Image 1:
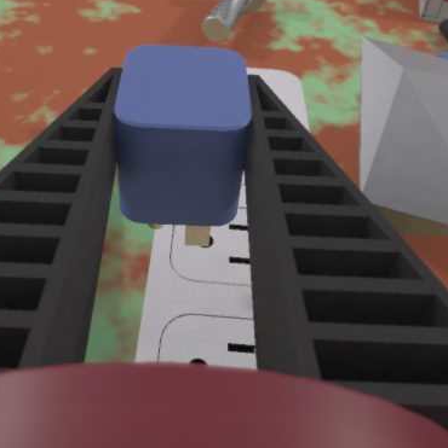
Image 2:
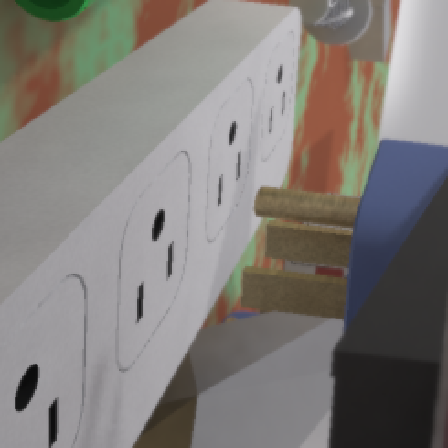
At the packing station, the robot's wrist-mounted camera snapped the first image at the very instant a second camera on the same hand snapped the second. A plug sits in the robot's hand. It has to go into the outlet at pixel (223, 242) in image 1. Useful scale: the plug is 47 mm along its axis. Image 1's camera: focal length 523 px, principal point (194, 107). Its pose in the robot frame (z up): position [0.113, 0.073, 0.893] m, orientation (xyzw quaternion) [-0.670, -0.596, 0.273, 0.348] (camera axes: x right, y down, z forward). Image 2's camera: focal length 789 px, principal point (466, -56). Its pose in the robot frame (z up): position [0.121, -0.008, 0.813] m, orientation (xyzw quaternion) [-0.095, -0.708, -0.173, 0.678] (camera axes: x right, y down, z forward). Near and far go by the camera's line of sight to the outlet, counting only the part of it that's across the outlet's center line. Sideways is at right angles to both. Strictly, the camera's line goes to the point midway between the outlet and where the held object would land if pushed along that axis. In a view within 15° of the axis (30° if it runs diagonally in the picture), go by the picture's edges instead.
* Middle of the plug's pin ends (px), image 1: (177, 224)
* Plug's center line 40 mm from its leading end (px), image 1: (183, 107)
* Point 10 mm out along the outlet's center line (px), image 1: (226, 221)
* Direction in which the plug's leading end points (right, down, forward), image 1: [-0.05, 0.79, 0.61]
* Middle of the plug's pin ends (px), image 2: (255, 233)
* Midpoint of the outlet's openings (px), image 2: (156, 254)
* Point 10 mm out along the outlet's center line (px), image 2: (211, 261)
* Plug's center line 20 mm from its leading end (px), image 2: (377, 248)
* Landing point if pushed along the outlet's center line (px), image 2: (129, 217)
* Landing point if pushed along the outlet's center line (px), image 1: (175, 270)

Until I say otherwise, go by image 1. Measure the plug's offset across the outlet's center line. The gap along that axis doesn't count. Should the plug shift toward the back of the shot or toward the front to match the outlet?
Toward the back

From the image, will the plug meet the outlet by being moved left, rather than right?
No

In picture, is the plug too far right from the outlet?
No
